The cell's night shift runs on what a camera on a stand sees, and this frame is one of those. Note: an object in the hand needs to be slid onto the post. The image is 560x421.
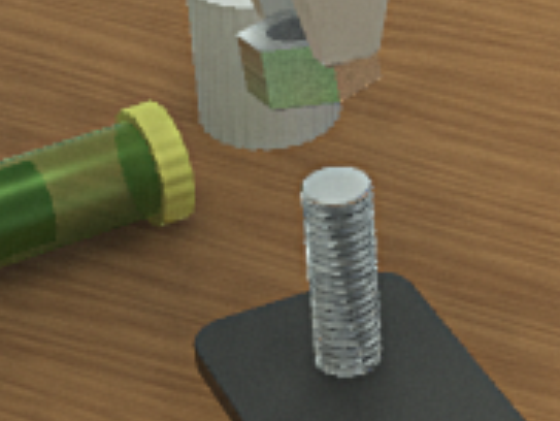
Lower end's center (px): (314,85)
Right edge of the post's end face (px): (370,181)
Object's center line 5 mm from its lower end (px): (308,51)
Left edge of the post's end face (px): (301,186)
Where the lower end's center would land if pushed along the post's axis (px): (322,187)

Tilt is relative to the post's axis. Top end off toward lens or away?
away

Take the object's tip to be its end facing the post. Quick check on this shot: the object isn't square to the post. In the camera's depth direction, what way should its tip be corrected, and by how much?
Away from the camera, 10°

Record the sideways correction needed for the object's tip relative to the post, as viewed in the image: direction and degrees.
Left, 5°

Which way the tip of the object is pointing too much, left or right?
It points too much to the right.
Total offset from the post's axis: 2.1 mm
